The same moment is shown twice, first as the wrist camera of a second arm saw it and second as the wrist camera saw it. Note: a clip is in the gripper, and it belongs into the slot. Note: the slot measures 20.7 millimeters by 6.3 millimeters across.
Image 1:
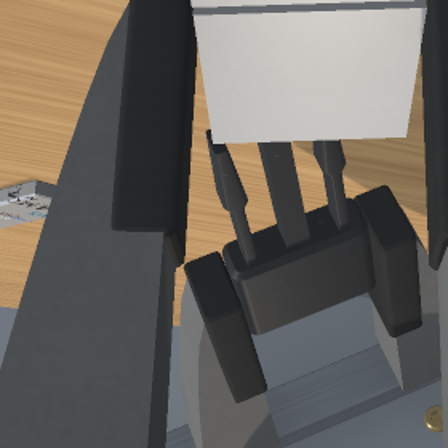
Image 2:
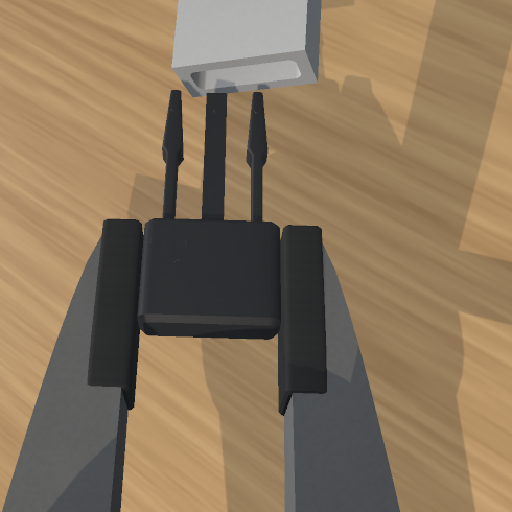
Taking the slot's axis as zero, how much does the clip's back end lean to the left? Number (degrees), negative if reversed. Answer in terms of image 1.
-6

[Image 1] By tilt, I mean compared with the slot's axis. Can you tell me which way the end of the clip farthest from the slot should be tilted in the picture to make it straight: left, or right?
Left

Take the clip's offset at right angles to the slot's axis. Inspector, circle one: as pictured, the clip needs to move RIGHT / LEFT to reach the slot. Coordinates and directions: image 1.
Right

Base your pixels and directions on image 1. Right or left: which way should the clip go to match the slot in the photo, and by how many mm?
Right, 5.4 mm

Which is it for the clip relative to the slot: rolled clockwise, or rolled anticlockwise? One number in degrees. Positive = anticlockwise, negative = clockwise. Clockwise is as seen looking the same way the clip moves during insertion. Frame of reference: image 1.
-19

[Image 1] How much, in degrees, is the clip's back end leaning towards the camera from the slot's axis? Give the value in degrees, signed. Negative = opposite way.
10

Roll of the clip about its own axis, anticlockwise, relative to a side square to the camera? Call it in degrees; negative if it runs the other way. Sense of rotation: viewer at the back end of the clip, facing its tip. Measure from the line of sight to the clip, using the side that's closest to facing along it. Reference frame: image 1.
-10

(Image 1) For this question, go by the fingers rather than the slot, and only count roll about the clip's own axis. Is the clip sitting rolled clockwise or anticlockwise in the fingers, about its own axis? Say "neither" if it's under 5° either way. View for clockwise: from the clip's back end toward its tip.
neither

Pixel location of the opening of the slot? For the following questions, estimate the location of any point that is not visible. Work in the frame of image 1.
[308, 104]

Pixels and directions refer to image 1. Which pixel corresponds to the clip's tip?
[269, 121]

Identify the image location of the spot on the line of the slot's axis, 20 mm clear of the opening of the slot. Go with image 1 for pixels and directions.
[308, 171]

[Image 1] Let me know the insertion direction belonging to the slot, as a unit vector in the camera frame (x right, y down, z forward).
[0.00, -0.50, -0.86]

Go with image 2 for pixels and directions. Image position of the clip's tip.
[216, 99]

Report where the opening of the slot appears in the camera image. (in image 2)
[245, 75]

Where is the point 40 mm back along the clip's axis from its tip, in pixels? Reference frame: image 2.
[210, 287]

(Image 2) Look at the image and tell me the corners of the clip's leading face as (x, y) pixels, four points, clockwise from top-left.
[170, 89], [263, 92], [261, 109], [171, 106]

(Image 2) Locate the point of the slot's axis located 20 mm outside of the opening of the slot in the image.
[238, 173]

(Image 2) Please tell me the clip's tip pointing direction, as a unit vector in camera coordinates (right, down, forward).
[0.03, -0.91, 0.42]

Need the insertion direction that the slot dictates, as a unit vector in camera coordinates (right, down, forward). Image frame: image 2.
[0.07, -0.97, 0.22]

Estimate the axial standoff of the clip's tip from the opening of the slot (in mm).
4.4 mm

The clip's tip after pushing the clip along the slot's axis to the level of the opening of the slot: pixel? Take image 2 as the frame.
[218, 79]

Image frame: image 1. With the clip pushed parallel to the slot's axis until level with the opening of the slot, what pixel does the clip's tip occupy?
[268, 105]
